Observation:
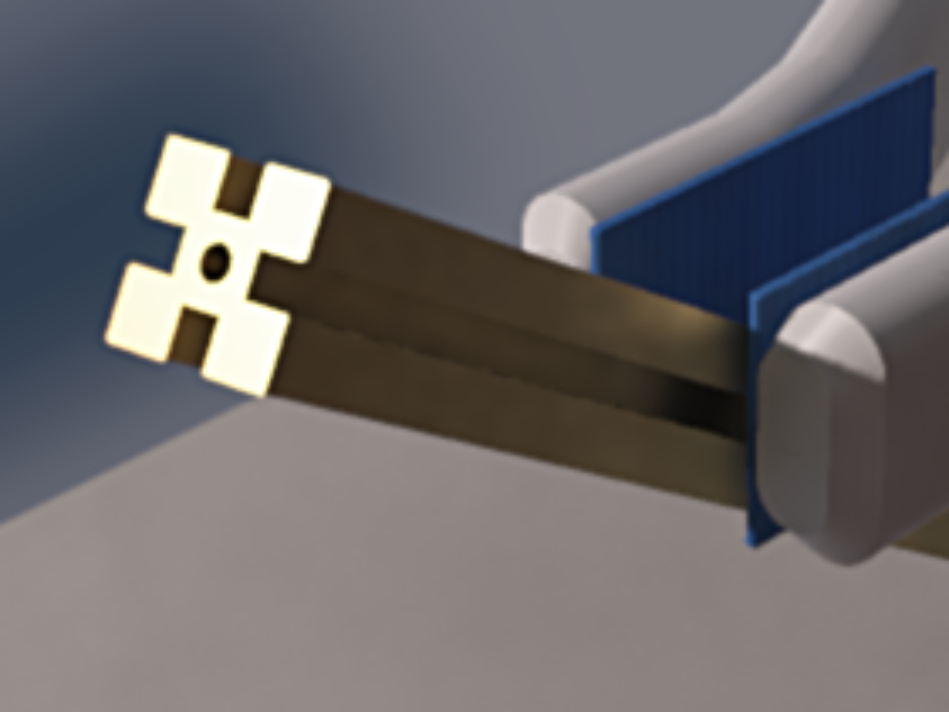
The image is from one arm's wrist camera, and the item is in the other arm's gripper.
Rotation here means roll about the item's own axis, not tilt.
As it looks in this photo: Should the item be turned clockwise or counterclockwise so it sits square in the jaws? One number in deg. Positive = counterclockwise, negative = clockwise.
-6
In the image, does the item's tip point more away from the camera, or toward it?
Toward
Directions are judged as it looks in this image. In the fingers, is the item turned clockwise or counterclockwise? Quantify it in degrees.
6 degrees counterclockwise
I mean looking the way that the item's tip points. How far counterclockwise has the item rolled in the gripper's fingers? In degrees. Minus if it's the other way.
-6
